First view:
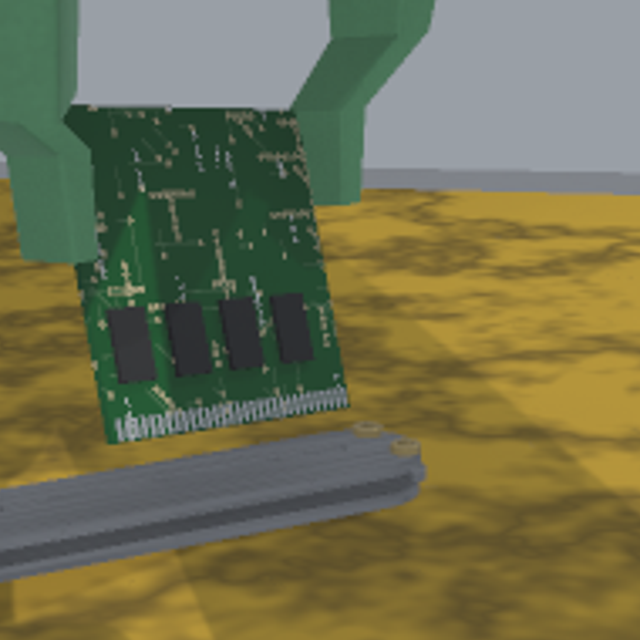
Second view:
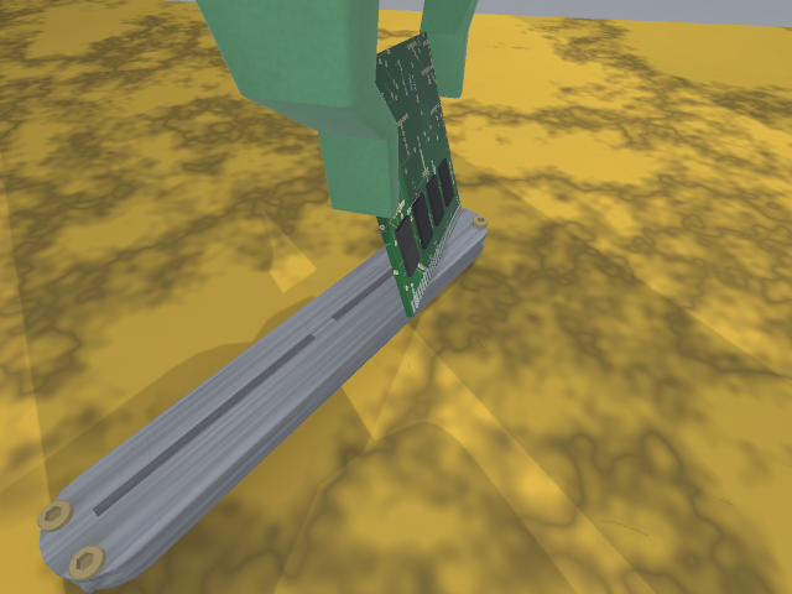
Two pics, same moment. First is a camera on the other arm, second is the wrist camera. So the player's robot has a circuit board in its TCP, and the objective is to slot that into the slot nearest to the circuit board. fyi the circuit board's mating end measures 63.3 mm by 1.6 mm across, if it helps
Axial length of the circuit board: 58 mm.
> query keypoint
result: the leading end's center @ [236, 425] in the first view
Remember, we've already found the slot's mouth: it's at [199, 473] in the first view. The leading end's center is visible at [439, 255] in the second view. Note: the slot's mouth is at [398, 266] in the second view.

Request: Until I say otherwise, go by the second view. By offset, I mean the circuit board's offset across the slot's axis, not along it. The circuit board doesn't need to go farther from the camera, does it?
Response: Yes, it does.
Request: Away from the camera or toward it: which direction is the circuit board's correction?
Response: Away from the camera.
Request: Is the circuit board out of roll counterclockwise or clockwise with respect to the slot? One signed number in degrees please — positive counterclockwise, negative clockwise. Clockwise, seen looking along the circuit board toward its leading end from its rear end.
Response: 21
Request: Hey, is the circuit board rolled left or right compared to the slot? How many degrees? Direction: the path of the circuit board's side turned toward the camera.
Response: 21° right
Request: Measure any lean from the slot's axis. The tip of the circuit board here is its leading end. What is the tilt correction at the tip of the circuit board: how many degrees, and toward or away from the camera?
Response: 12° away from the camera
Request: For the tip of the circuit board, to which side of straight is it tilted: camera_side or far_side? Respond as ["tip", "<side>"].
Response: ["tip", "camera_side"]
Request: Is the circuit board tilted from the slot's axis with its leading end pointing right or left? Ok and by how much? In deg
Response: 17° right
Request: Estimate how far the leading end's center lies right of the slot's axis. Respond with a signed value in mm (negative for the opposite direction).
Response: 13
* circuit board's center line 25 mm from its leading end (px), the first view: [211, 290]
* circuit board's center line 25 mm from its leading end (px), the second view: [421, 179]
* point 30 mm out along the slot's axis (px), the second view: [401, 191]
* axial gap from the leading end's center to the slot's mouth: 14 mm
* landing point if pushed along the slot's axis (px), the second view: [435, 286]
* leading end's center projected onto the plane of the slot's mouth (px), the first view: [237, 495]
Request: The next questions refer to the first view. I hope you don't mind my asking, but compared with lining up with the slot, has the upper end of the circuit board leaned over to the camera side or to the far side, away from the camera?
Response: Far side
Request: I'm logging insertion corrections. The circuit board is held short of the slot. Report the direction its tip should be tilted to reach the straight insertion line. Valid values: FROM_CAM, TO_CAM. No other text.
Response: FROM_CAM
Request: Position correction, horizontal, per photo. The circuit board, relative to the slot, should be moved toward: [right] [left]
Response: Left
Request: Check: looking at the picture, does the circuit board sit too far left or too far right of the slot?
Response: Too far right
